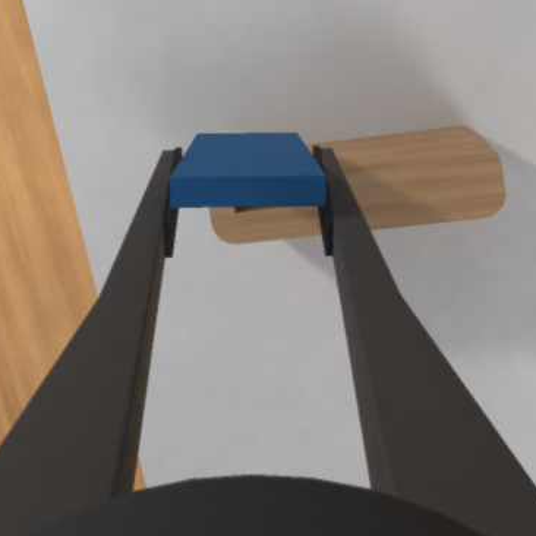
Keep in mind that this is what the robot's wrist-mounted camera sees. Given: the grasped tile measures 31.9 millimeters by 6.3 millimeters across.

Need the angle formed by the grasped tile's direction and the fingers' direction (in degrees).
22°
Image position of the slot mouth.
(282, 196)
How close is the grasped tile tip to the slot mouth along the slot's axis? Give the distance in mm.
Unclear from nearly end-on: roughly 0 to 16 mm. A side view would help.
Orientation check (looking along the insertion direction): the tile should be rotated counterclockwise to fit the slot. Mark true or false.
True
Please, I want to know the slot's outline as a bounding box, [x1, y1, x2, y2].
[232, 180, 333, 213]
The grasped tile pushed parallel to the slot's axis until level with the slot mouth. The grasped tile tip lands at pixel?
(251, 139)
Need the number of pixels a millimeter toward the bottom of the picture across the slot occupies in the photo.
3.1
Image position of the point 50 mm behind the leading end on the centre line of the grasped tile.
(247, 163)
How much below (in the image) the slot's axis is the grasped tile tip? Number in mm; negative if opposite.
-18.6
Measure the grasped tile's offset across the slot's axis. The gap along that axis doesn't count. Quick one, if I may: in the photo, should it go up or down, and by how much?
Down, 18.6 mm
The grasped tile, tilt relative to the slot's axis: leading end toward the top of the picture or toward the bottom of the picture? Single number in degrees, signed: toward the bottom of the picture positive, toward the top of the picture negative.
+1
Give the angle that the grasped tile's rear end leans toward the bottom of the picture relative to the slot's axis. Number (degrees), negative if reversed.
-1
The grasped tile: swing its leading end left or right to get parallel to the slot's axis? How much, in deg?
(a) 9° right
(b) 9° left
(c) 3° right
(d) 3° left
a
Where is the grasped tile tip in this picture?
(247, 142)
